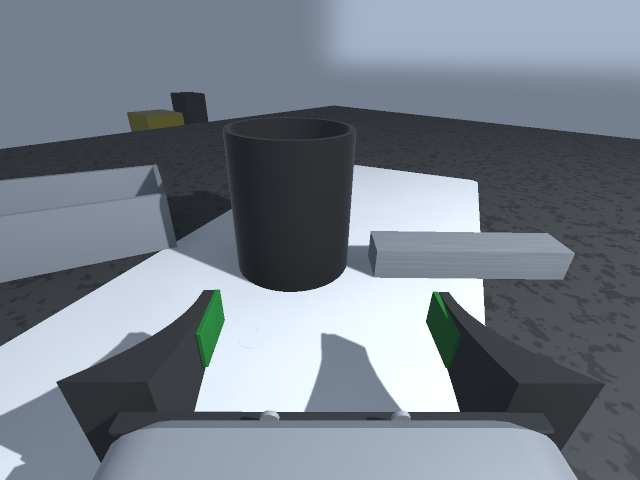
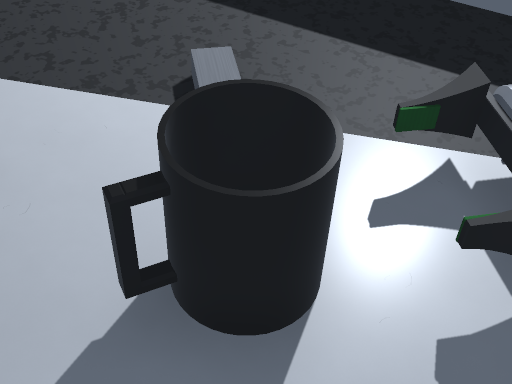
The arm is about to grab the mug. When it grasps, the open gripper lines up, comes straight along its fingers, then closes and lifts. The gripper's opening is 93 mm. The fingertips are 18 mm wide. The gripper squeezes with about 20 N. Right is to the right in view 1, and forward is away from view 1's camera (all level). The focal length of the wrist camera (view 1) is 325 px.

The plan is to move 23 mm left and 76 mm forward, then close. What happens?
It slips out as the fingers close.

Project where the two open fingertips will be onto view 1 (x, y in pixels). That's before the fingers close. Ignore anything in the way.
(218, 227) and (360, 229)

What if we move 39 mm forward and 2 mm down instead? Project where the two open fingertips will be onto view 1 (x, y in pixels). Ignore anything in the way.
(241, 261) and (407, 263)

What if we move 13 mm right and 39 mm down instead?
(258, 365) and (441, 365)

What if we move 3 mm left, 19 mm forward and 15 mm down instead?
(230, 304) and (408, 305)

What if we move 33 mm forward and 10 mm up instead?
(237, 248) and (413, 250)

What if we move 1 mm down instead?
(223, 305) and (428, 307)

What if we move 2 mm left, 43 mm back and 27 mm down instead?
(197, 436) and (444, 436)

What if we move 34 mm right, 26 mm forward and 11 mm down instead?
(301, 290) and (472, 292)

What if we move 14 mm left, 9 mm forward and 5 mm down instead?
(200, 300) and (392, 302)
